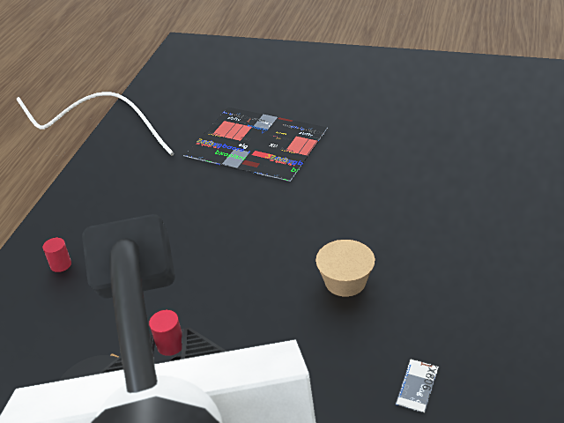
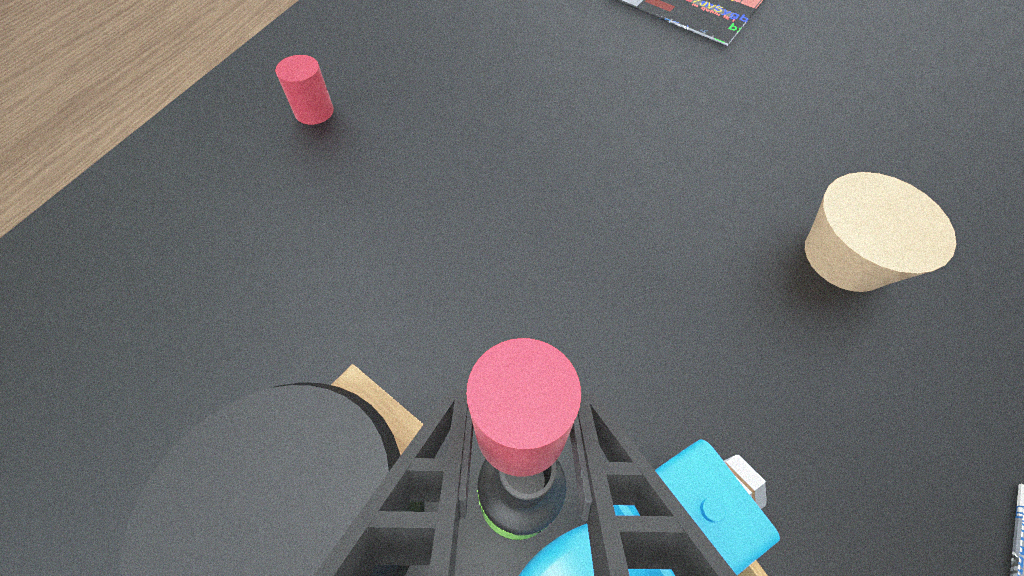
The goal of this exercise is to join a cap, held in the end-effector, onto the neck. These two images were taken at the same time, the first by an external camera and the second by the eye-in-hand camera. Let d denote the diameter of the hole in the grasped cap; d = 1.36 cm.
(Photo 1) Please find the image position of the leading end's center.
(170, 344)
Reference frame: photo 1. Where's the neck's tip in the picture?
(177, 362)
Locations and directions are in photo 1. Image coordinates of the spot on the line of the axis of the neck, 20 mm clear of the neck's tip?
(172, 343)
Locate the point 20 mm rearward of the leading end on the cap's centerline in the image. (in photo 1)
(164, 324)
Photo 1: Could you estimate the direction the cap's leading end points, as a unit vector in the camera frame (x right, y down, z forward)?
[0.10, 0.76, 0.65]
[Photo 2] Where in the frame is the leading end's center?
(521, 429)
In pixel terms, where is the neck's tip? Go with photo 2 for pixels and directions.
(527, 468)
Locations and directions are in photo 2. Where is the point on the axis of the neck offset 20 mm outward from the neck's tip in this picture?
(534, 448)
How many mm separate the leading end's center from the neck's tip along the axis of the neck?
12 mm
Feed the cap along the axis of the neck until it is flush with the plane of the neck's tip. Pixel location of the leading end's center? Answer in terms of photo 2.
(518, 442)
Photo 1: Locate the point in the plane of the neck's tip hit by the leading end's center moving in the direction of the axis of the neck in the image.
(173, 356)
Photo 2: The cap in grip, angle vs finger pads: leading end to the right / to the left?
Right
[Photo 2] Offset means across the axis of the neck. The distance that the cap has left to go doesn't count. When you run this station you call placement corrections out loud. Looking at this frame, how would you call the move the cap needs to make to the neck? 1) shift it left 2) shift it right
2
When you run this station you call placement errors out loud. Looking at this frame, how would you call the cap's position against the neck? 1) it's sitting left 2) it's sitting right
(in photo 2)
1
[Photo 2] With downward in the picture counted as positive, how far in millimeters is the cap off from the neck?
-5 mm
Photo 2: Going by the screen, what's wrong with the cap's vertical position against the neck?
It's high
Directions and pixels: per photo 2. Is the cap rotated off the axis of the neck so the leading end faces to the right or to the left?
Right
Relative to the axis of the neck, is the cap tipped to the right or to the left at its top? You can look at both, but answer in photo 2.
Left
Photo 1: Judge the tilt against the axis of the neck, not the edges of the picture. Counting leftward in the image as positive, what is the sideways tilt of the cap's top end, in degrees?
1.8°
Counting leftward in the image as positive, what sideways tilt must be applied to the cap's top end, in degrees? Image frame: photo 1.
-1.8°
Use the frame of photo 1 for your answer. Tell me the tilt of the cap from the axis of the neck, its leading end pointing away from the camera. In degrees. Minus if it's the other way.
-0.9
